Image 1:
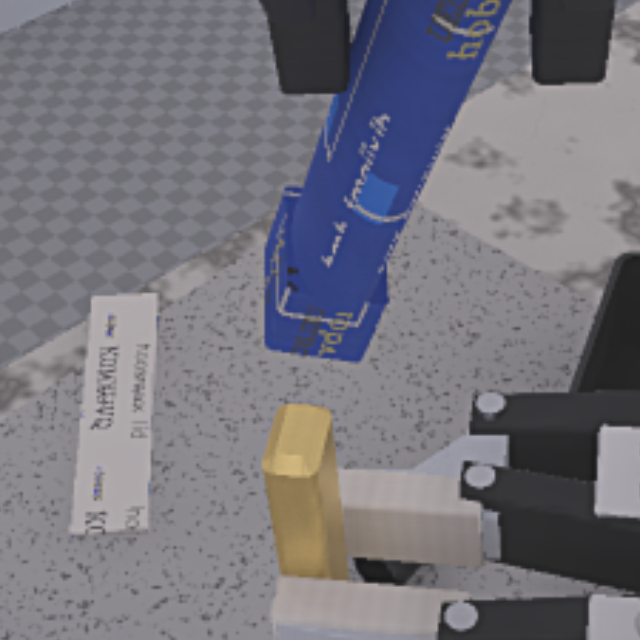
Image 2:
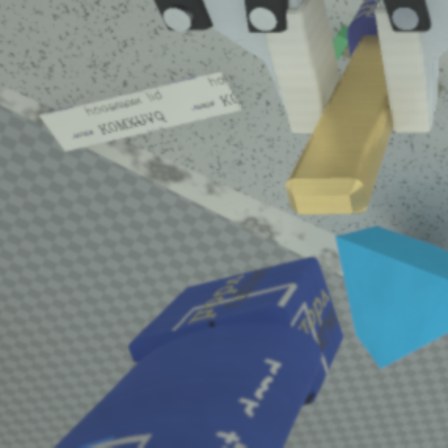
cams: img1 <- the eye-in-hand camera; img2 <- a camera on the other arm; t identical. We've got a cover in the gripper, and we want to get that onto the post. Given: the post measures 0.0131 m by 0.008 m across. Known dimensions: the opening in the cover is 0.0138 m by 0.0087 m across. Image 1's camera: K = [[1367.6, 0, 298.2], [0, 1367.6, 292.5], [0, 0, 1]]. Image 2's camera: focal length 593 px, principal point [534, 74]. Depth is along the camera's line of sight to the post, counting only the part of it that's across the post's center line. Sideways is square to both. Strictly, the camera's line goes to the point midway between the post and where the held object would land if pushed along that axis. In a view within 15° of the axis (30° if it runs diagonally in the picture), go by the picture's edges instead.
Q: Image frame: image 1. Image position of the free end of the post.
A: [295, 429]
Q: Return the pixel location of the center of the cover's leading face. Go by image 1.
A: [311, 304]
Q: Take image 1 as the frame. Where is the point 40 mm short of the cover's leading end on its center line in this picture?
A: [411, 56]
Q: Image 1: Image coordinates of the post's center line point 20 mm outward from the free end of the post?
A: [281, 325]
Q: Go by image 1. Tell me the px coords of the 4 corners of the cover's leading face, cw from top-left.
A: [263, 246], [354, 261], [362, 365], [264, 351]
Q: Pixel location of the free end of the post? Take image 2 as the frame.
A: [323, 204]
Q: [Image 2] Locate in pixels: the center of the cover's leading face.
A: [265, 313]
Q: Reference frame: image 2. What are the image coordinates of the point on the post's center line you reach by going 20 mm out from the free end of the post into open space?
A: [281, 305]
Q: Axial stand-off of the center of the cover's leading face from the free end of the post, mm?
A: 24.7 mm
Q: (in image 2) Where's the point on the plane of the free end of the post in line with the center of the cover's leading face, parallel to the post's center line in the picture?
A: [322, 184]
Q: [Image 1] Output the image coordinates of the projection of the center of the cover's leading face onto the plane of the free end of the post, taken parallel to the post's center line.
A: [326, 435]
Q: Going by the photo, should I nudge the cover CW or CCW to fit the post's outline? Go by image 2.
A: Nudge it 13.3° CW.
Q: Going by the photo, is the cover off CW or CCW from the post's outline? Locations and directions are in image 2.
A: It's off 13.3° CCW.
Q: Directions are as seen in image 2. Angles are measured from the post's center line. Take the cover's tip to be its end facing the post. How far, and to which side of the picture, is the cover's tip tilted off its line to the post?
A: 7.9° to the right
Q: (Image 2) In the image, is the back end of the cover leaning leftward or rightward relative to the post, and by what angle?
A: Leftward, 7.9°
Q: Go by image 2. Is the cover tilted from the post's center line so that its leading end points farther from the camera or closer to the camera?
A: Farther
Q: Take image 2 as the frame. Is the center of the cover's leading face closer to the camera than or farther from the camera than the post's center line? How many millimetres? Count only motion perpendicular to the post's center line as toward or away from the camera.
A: Closer, 4.2 mm
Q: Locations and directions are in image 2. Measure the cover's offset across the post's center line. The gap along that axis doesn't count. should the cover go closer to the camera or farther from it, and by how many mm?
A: farther from the camera, 4.2 mm
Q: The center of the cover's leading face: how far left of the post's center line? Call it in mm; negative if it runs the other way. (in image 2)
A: 1.5
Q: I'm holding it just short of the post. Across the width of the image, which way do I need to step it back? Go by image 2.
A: To the right.
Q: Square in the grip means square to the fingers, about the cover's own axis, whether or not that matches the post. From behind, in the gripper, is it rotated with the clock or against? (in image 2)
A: against
